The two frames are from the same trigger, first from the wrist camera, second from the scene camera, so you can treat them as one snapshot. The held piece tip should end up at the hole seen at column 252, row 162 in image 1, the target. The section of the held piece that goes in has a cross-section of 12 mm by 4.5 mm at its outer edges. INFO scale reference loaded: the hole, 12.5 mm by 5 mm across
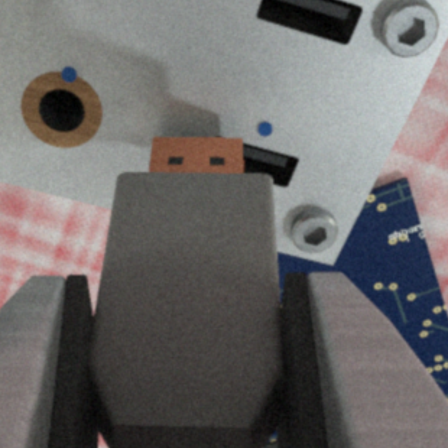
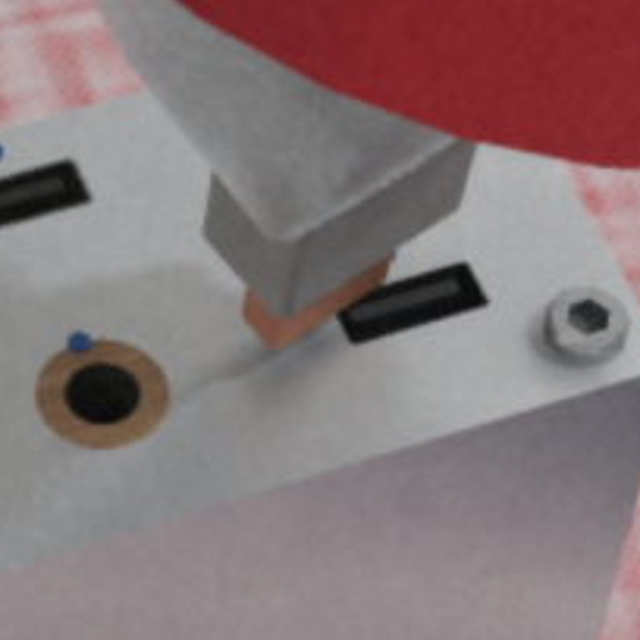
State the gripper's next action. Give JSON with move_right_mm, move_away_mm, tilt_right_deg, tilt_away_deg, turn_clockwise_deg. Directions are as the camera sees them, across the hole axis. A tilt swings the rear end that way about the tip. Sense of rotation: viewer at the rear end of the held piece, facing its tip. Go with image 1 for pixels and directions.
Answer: {"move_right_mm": 7.4, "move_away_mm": 4.1, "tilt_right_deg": 2, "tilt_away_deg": -6, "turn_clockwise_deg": 17}
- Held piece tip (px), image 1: (197, 150)
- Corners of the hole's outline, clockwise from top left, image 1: (215, 134), (300, 158), (287, 188), (204, 166)
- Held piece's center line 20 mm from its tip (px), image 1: (192, 247)
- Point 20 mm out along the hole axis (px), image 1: (261, 241)
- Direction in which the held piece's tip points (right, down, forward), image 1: [0.04, -0.73, 0.68]
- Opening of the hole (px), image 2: (409, 302)
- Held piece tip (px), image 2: (313, 298)
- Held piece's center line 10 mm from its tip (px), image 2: (328, 234)
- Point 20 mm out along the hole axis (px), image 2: (434, 150)
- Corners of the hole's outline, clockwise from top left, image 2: (327, 300), (466, 259), (491, 305), (351, 346)
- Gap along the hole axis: 3 mm
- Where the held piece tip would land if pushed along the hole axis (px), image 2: (311, 320)
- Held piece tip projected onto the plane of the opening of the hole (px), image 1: (197, 140)
